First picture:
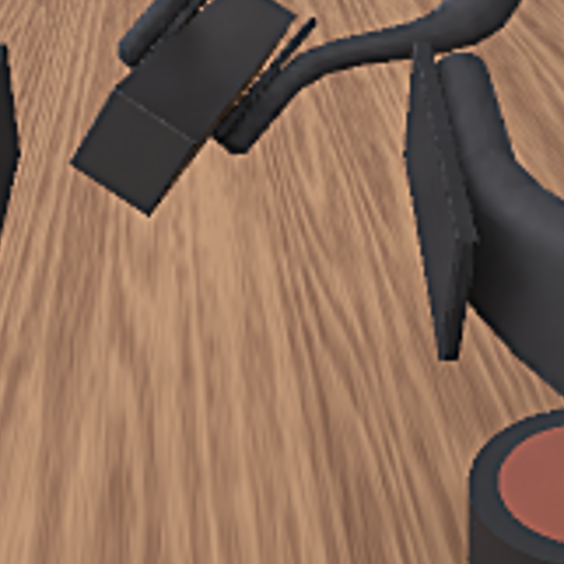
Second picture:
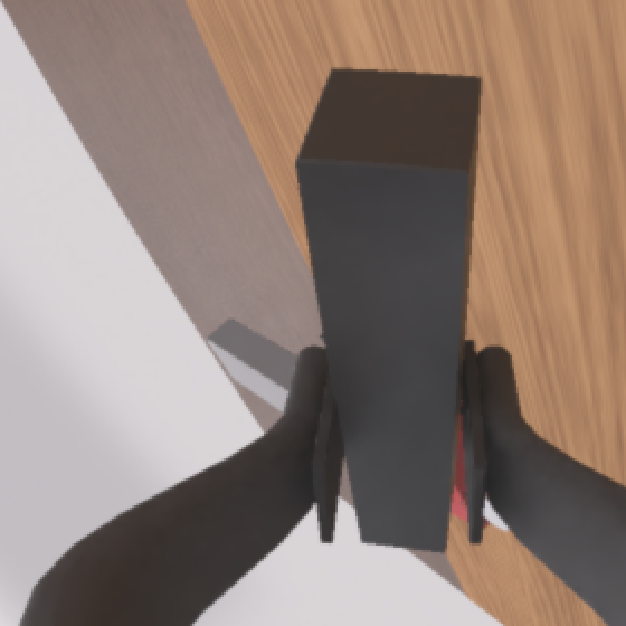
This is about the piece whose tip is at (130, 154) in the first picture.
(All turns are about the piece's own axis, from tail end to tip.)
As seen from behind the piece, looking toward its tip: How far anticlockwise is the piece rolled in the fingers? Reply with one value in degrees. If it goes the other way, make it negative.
-7

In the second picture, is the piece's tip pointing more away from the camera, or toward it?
away
